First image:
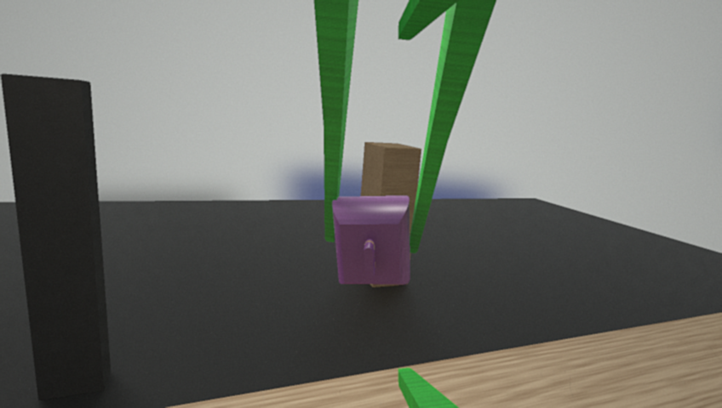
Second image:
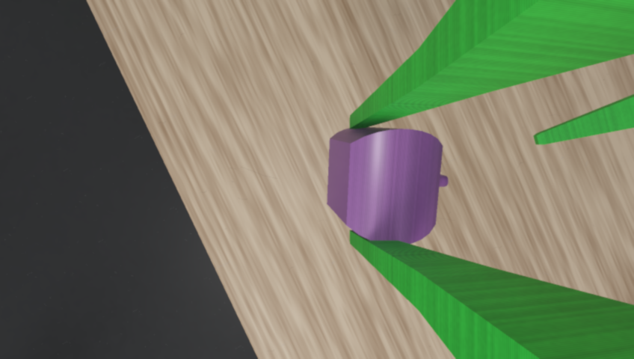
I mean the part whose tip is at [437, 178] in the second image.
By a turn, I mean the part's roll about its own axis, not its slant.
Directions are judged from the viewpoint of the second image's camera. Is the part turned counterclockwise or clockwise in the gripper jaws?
clockwise

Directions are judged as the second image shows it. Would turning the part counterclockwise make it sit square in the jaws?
yes

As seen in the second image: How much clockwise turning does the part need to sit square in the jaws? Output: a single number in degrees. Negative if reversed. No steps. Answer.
-9

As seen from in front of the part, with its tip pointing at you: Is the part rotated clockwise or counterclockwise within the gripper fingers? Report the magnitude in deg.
counterclockwise, 9°
